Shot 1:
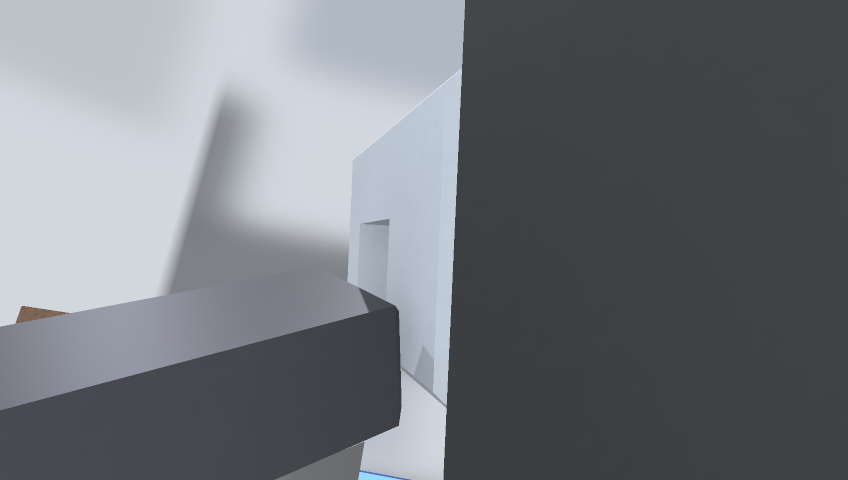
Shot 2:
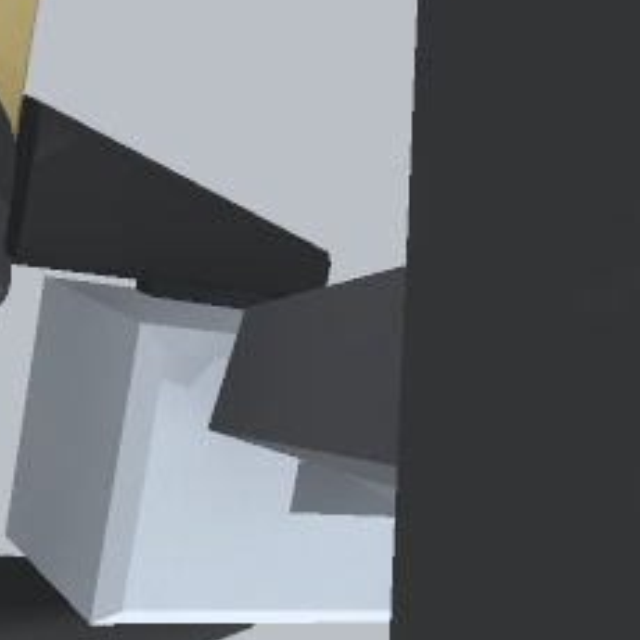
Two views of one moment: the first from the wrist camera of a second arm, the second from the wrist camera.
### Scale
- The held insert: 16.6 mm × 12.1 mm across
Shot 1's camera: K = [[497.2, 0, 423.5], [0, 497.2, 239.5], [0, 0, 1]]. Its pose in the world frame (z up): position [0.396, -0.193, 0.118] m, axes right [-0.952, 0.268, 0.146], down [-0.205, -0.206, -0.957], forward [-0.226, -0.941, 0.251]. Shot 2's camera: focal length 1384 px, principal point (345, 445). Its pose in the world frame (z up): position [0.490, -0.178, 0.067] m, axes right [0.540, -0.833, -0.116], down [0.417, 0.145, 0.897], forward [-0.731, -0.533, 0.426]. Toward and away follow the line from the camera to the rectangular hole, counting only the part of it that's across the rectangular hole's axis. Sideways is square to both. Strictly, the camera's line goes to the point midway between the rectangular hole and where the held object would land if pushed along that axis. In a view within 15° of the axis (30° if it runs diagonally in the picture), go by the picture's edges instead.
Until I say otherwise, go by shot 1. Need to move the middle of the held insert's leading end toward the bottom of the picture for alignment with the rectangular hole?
no

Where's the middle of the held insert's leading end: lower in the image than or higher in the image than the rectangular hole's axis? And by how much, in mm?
lower, 7.7 mm

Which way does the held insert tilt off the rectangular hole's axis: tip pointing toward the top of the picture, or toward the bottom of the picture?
up

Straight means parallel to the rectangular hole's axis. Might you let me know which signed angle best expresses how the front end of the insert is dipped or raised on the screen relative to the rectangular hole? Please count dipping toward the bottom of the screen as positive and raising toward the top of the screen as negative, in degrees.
-13°

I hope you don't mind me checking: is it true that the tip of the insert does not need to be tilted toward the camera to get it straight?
No

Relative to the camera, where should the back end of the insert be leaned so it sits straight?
Away from the camera

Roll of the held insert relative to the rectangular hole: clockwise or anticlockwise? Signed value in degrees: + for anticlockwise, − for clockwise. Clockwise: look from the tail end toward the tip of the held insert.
-11

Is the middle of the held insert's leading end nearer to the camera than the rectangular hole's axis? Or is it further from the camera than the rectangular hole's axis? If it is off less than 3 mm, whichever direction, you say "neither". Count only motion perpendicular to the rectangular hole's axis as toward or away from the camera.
nearer

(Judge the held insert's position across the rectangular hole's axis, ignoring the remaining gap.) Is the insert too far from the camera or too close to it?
Too close to the camera, by 10.4 mm.
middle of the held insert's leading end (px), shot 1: (363, 335)
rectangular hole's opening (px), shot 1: (370, 269)
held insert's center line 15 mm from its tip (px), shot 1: (216, 378)
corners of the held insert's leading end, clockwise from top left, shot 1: (330, 276), (399, 311), (401, 405), (335, 354)
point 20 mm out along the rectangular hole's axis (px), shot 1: (204, 264)
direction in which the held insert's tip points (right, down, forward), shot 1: [0.80, -0.15, 0.58]
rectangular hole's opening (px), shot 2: (370, 458)
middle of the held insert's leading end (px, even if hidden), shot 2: (304, 395)
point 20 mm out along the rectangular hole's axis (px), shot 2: (482, 516)
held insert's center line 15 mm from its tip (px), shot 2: (345, 396)
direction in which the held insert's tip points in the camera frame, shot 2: [-0.26, -0.04, 0.96]
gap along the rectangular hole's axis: 3.1 mm
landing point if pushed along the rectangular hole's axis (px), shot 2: (289, 388)
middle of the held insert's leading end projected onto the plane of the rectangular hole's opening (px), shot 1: (390, 335)

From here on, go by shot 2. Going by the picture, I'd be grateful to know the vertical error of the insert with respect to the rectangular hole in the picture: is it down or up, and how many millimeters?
Up, 2.7 mm

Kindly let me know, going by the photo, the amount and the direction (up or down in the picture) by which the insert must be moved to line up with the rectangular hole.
Down, 2.7 mm
